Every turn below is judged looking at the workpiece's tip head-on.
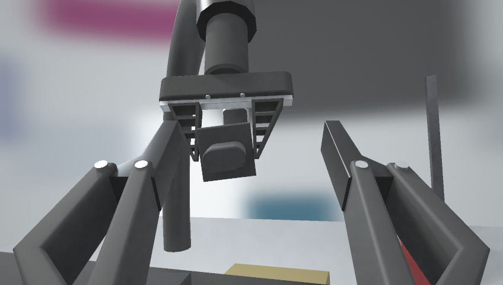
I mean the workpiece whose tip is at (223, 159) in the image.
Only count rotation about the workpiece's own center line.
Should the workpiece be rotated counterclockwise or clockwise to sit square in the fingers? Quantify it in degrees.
4.2° clockwise
